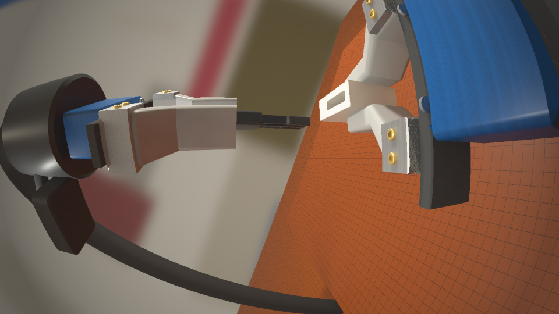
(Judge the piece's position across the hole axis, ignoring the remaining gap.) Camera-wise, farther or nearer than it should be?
Farther
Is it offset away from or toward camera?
Away
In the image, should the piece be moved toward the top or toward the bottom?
Top
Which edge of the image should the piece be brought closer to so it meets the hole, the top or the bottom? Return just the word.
top
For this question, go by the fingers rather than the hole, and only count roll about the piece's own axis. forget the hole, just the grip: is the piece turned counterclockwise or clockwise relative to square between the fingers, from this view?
counterclockwise
